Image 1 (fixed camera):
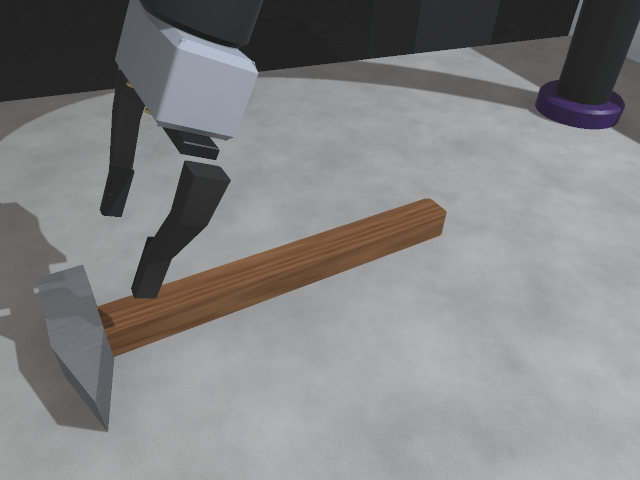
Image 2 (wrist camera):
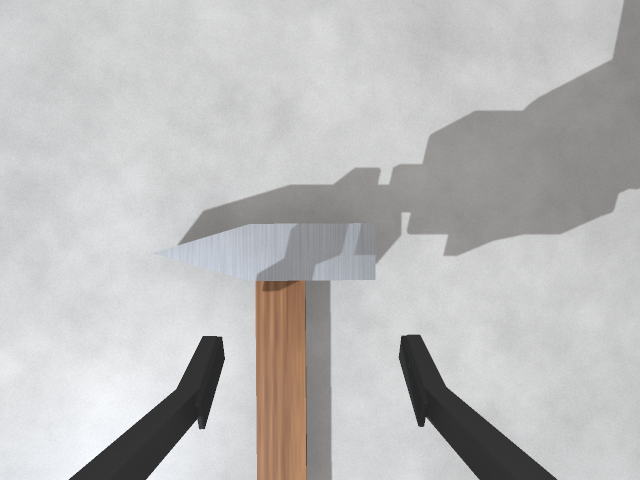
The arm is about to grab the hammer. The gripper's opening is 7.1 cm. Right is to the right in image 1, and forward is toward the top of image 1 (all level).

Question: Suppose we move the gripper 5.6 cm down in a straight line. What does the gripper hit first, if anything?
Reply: The table
